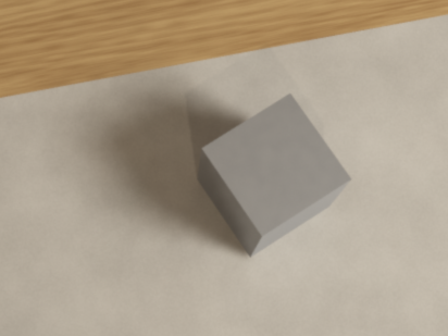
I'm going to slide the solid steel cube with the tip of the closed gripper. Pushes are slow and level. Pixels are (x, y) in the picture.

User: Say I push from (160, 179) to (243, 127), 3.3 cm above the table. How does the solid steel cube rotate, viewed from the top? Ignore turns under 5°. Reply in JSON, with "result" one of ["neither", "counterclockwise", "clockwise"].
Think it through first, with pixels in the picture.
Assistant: In the picture, it goes mostly right.
The center of mass is at (269, 179). Projected to the push's height, it's at (274, 168).
The push's line passes above the center of mass.
Pushing right, above the center of mass, turns it clockwise.
Answer: {"result": "clockwise"}
